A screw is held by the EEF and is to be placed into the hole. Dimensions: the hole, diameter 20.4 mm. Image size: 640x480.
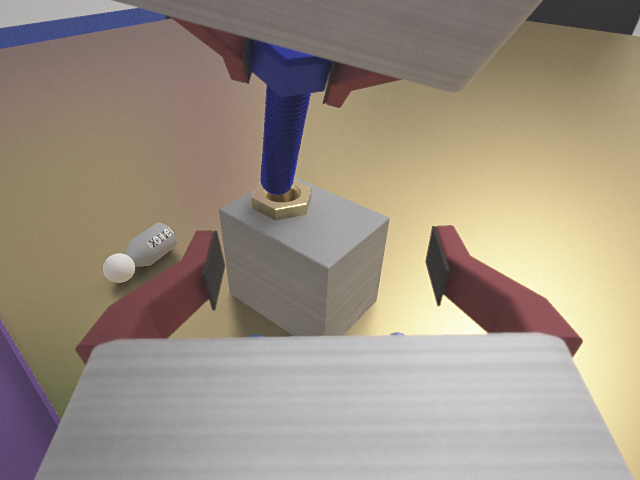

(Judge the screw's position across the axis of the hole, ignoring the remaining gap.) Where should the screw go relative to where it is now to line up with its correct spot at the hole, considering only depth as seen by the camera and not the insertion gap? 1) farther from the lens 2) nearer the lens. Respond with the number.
1
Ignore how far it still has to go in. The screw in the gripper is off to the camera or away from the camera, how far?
To the camera, 11.6 mm.
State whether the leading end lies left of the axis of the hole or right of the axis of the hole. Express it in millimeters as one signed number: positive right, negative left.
-3.3
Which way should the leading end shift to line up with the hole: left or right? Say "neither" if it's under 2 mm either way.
right
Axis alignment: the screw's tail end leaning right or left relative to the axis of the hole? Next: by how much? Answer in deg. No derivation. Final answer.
right, 5°
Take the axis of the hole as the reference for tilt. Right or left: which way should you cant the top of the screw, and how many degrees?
Left, 5 degrees
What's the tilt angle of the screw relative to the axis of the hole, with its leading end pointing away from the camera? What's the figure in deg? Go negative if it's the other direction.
29
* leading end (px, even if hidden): [276, 181]
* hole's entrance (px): [282, 192]
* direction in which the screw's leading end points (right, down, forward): [-0.15, 0.40, 0.90]
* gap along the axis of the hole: 14.5 mm
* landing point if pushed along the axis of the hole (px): [277, 202]
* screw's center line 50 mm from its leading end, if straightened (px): [273, 98]
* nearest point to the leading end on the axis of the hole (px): [281, 172]
